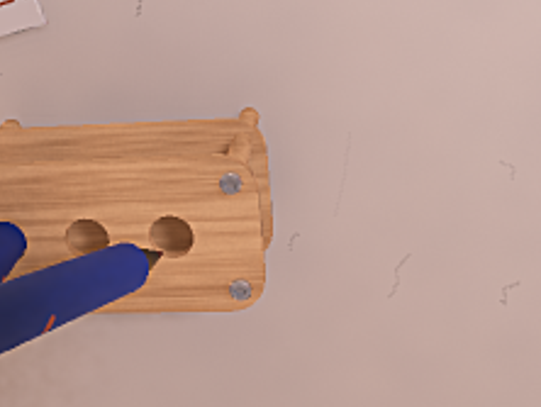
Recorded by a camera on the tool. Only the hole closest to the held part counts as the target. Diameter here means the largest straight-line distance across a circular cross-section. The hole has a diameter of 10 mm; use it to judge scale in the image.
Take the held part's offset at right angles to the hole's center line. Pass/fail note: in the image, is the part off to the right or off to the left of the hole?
Off to the left
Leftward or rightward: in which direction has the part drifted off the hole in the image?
Leftward
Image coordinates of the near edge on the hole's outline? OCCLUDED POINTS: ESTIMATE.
(178, 217)
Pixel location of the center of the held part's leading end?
(160, 253)
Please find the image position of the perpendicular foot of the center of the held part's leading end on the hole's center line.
(163, 256)
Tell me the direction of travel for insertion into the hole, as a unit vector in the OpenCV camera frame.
[0.13, -0.25, 0.96]
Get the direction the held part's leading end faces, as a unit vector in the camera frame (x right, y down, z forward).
[0.31, 0.05, 0.95]
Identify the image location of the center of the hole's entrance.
(171, 237)
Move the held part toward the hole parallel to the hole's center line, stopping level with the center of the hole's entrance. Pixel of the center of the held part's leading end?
(168, 234)
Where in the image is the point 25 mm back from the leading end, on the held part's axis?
(113, 272)
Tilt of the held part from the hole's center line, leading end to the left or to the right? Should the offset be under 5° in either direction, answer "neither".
right
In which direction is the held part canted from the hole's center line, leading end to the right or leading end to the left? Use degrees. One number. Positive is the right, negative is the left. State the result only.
16
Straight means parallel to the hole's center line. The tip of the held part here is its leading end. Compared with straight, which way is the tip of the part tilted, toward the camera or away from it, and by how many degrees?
Away from the camera, 13°
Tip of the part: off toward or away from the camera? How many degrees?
Away, 13°
